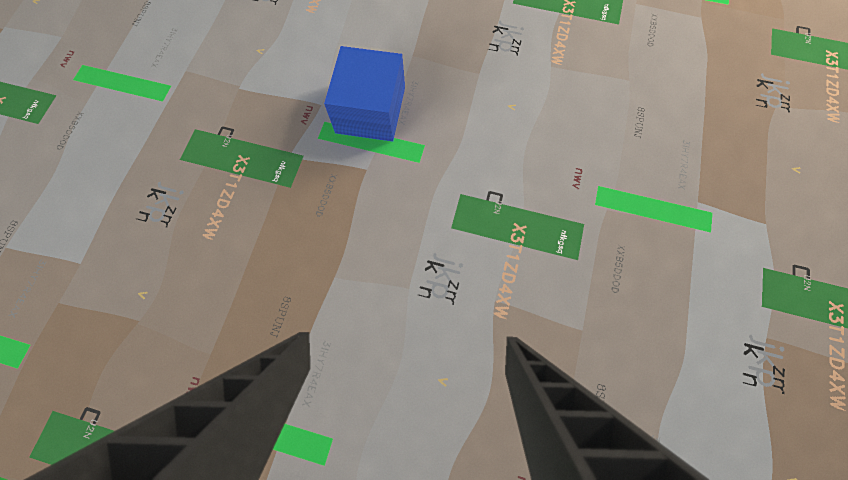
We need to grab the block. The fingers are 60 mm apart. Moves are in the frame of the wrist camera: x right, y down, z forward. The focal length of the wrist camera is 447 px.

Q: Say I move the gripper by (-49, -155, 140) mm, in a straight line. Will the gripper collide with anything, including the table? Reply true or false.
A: true
